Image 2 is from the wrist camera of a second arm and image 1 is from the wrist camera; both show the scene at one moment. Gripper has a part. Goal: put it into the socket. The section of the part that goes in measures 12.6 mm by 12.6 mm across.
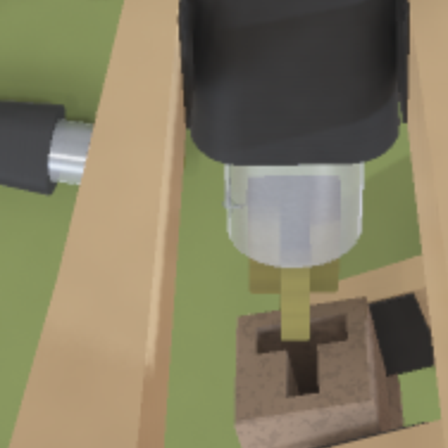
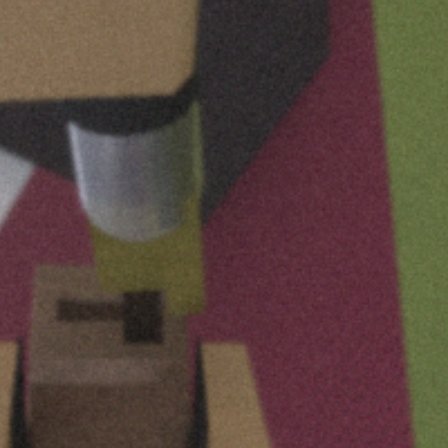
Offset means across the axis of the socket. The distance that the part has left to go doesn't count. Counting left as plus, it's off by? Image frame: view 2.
-5 mm

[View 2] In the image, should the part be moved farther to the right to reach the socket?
No

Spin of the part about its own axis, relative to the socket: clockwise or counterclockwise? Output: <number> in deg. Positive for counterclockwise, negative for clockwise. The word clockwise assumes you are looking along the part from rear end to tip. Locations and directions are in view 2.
-0.2

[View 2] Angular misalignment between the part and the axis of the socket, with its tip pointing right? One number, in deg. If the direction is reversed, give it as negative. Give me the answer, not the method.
5.3

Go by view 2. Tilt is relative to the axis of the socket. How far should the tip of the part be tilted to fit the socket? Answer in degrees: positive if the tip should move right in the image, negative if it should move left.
-5.3°

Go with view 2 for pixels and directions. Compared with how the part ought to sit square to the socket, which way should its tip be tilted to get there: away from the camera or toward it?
Toward it

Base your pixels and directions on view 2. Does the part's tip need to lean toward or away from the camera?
It needs to lean toward the camera.
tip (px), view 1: (294, 304)
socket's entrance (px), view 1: (301, 356)
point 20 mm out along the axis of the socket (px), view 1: (271, 257)
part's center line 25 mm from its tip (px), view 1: (294, 185)
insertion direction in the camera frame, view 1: [0.20, 0.83, 0.52]
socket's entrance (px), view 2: (109, 309)
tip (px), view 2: (151, 278)
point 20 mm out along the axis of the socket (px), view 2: (110, 176)
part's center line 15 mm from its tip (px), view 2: (142, 193)
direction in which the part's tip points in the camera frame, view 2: [0.09, 0.64, 0.76]
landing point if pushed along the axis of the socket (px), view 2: (150, 310)
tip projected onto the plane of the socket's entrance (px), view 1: (301, 328)
